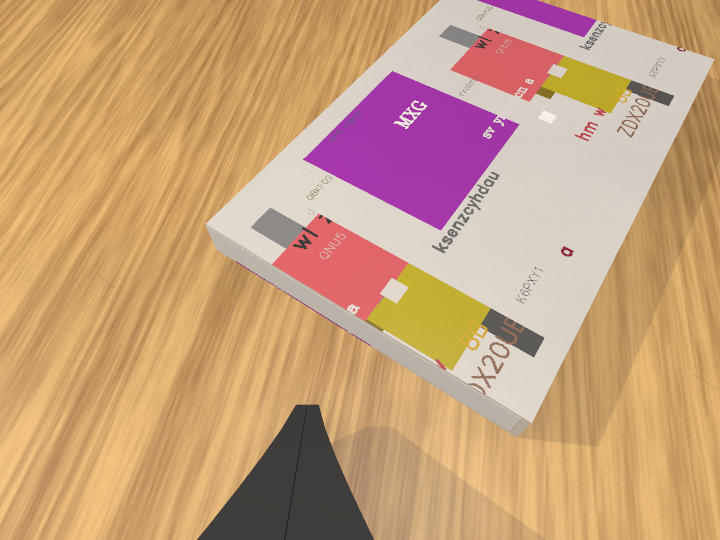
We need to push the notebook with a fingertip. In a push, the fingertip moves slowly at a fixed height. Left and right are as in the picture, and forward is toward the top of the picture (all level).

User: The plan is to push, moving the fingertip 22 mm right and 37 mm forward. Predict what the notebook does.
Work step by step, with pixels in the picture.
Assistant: The push goes from [308, 421] to [404, 273].
In the picture, it goes mostly up.
The center of mass is at [484, 147].
The push's line passes through the center of mass.
Pushing up, through the center of mass, slides it with almost no turn.
Answer: It slides along with almost no turn.
